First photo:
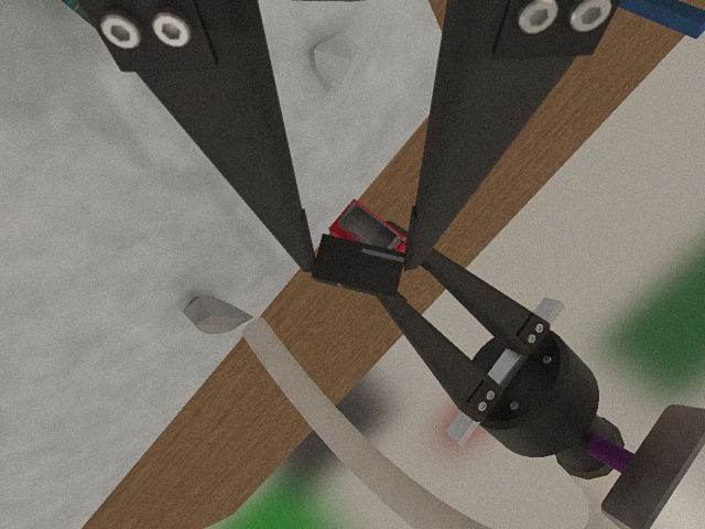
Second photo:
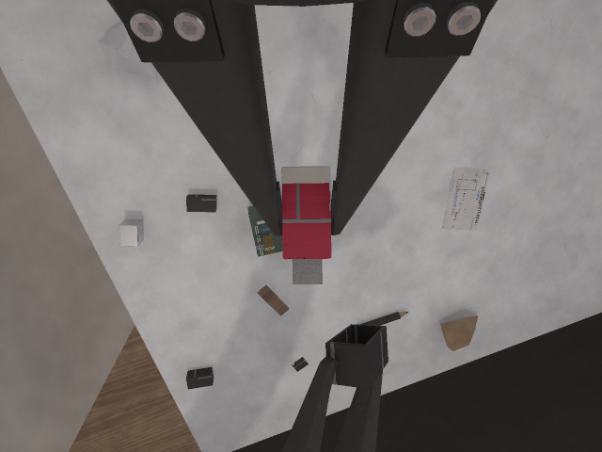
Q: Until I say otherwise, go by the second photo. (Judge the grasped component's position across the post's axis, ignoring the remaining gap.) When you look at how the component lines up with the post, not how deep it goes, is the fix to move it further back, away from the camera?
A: Yes

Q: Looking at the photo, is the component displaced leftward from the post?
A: No

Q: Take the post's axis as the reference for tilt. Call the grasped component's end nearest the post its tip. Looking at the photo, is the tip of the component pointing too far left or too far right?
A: It's pointing too far left.

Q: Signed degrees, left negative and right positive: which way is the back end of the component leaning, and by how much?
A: +2°

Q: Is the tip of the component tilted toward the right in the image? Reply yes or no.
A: no
